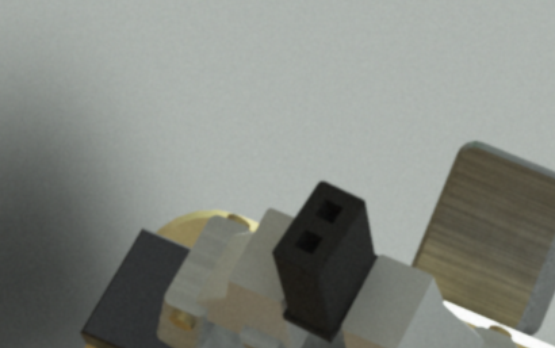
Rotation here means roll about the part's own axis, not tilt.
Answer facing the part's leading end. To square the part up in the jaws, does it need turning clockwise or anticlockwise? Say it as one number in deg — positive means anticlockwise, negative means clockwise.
4.1

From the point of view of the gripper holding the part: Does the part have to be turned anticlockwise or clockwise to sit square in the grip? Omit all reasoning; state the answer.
clockwise

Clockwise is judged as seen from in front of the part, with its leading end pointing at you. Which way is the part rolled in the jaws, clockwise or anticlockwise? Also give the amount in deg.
clockwise, 4.1°
